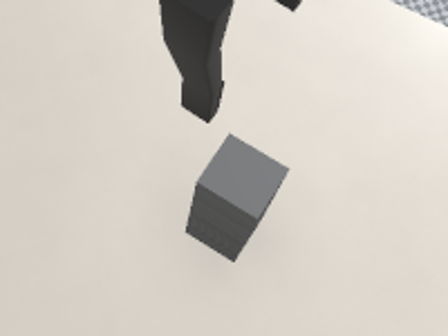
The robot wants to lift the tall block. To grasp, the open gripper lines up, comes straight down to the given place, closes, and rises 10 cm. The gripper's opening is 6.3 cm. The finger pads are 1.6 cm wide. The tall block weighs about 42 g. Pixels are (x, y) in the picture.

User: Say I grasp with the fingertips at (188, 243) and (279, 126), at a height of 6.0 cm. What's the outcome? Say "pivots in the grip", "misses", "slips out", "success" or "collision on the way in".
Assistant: success
